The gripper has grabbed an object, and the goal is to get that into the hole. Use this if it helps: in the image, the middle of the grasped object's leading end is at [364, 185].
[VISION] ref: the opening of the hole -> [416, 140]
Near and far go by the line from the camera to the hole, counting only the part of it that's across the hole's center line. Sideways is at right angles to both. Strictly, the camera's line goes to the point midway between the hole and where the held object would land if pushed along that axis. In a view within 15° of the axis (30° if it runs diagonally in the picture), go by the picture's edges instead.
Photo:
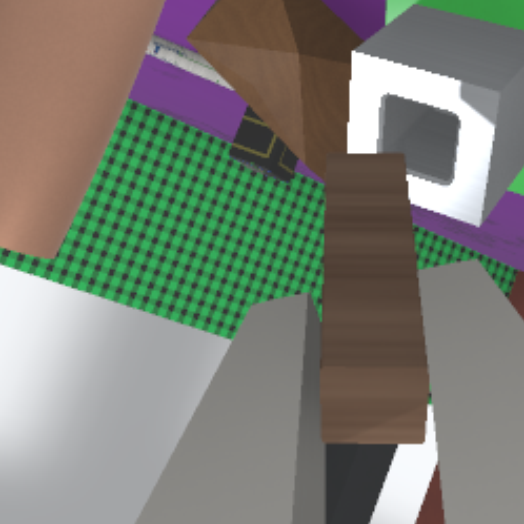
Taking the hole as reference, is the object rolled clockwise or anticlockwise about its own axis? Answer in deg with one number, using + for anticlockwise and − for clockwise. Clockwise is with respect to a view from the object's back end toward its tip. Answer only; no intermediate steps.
2
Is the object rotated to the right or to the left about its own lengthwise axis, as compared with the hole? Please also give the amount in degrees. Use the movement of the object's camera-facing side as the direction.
left, 2°
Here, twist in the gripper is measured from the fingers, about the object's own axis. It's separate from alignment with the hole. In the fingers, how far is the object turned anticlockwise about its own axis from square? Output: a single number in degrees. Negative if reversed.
-15
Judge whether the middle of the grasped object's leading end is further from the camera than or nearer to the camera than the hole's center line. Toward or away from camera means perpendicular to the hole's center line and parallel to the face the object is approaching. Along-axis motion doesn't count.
nearer
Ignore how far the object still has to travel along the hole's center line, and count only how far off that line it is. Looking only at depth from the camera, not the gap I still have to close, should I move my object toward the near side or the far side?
Toward the far side.
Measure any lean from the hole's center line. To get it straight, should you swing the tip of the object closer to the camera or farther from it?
closer
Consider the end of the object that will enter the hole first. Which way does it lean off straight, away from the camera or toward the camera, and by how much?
Away from the camera, 18°
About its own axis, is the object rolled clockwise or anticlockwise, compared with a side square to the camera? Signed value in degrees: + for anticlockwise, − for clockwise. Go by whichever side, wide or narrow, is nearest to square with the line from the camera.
-3
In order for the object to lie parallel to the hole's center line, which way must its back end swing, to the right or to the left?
left
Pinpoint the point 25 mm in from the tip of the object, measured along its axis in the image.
[368, 276]
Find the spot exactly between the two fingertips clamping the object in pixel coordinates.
[370, 301]
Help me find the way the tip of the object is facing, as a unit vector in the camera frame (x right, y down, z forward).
[0.02, -0.51, 0.86]
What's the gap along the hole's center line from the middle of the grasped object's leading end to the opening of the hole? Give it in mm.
21.5 mm
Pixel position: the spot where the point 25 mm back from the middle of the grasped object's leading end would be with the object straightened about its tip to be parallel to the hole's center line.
[288, 263]
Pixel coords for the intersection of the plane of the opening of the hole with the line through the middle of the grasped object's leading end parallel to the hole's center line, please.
[417, 131]
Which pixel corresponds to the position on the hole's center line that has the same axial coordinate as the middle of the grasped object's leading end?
[364, 194]
